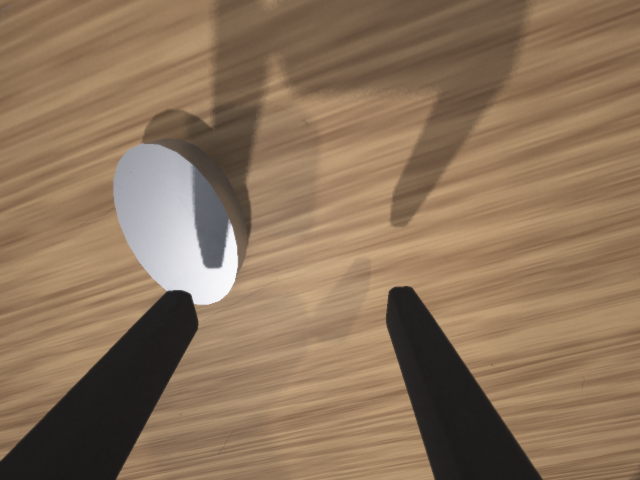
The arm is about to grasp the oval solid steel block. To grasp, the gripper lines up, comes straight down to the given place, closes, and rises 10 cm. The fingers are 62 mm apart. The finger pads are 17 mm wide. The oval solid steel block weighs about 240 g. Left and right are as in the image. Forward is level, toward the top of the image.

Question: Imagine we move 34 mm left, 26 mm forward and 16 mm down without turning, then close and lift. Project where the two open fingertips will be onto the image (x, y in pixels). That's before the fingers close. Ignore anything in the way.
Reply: [95, 215] and [281, 211]

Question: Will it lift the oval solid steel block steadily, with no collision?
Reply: No

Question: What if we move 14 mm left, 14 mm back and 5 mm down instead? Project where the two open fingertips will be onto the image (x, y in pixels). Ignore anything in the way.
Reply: [168, 330] and [340, 327]

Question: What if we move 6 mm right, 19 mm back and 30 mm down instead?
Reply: [243, 298] and [380, 296]

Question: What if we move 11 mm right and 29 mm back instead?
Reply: [240, 372] and [408, 369]

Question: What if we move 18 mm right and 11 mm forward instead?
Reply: [247, 279] and [449, 276]

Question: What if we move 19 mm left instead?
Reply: [135, 309] and [327, 306]

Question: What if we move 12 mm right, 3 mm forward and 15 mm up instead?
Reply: [216, 337] and [445, 334]
